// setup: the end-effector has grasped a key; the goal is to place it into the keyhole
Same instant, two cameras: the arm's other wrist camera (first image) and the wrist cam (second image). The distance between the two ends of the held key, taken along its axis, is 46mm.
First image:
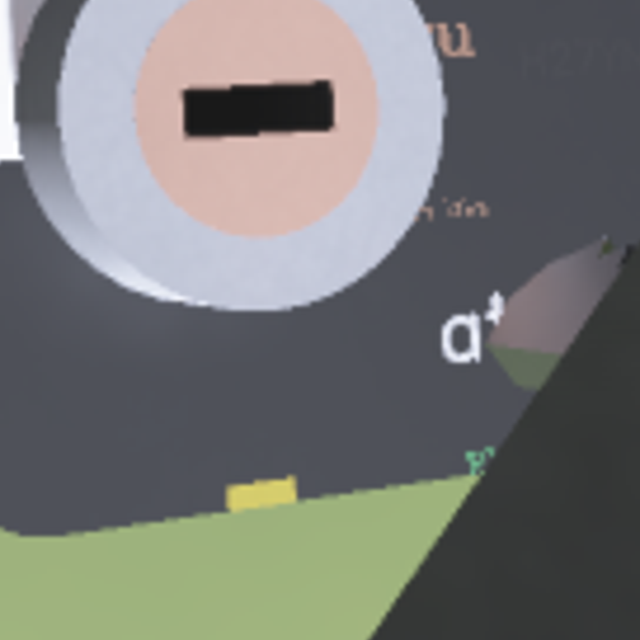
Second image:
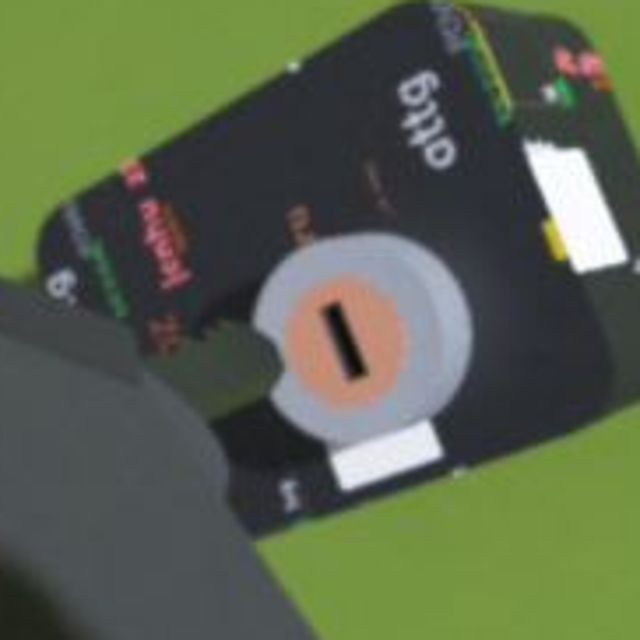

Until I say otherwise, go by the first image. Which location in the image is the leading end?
[544, 302]
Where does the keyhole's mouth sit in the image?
[259, 109]
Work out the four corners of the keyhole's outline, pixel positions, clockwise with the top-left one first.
[181, 88], [332, 80], [335, 130], [184, 140]
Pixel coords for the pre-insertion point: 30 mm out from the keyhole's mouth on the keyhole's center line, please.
[499, 113]
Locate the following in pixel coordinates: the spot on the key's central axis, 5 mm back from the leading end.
[586, 307]
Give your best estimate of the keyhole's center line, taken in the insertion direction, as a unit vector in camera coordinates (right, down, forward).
[-0.59, -0.05, 0.81]
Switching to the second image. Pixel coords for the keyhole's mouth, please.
[343, 341]
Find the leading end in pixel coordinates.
[258, 345]
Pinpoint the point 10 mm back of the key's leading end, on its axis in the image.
[200, 368]
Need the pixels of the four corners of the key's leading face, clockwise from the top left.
[253, 325], [275, 341], [263, 364], [241, 348]
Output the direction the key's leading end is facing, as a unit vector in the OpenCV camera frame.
[0.63, -0.24, 0.74]
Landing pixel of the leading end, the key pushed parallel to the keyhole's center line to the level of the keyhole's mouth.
[413, 309]
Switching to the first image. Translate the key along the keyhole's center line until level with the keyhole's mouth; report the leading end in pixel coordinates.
[274, 267]
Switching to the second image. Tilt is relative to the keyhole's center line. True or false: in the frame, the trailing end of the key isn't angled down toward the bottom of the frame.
False
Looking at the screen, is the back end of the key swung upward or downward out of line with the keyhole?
downward
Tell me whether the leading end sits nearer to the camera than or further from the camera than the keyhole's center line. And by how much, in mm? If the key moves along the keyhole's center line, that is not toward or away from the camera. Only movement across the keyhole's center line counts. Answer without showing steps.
9 mm nearer
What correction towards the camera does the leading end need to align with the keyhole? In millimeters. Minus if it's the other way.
-9
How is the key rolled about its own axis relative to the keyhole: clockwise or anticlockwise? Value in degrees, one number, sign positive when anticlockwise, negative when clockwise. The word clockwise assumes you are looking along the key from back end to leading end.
34.1
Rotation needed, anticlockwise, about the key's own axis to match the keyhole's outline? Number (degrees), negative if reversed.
-34.1
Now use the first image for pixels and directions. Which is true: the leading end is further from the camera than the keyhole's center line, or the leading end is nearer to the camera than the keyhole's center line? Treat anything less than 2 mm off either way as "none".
none
